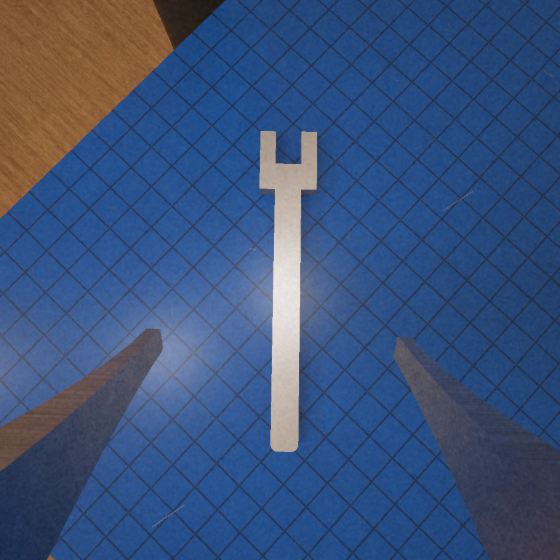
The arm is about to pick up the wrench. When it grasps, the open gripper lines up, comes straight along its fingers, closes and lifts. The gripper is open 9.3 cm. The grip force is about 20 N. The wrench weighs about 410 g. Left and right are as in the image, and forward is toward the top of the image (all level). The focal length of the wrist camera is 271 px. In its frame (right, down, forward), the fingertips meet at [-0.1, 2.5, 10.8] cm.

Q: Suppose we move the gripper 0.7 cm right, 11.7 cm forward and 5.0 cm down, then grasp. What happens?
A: The fingers miss it, and close on air.

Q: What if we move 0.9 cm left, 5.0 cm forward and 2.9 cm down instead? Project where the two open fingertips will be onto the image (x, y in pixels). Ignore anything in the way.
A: [172, 231] and [352, 237]

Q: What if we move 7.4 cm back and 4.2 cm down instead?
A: [191, 467] and [365, 473]
